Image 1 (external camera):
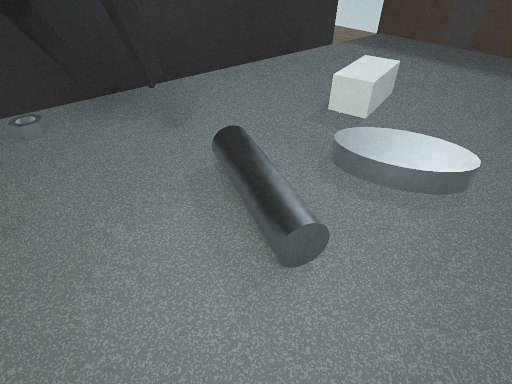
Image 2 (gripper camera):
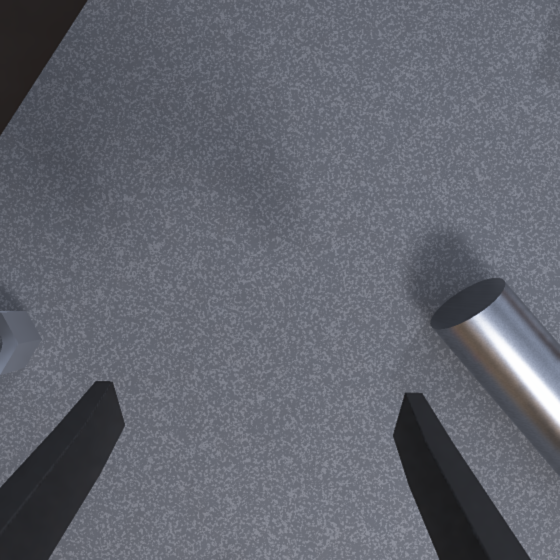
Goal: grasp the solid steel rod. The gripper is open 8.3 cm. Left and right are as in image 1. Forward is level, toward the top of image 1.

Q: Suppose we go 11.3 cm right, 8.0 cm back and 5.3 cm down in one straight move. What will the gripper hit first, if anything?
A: The solid steel rod
